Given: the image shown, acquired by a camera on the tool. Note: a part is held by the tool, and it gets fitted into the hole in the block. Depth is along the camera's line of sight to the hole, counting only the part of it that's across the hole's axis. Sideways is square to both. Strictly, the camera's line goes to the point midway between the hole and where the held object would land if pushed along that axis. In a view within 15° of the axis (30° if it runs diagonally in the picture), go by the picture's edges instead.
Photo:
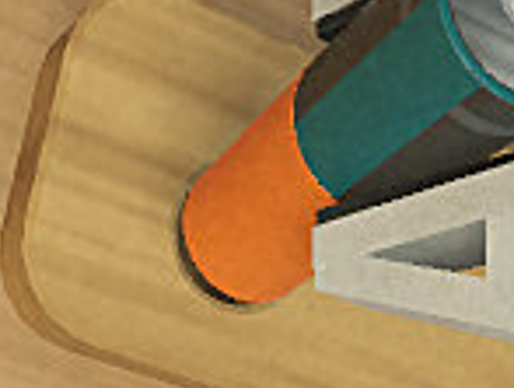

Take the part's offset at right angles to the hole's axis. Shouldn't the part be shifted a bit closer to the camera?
No
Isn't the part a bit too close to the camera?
Yes
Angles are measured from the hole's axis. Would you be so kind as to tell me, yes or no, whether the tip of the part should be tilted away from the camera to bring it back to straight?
Yes
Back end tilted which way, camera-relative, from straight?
Away from the camera.
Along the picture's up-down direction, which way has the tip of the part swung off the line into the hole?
Downward
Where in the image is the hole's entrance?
(242,236)
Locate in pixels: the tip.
(247,233)
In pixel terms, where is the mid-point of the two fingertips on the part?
(340,138)
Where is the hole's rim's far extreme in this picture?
(299,219)
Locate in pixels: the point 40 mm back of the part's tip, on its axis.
(450,64)
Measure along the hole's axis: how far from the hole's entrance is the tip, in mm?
16.5 mm
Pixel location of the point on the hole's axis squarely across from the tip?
(299,219)
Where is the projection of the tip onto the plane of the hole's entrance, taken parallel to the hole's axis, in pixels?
(194,249)
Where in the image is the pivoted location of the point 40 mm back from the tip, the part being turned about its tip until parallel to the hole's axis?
(443,176)
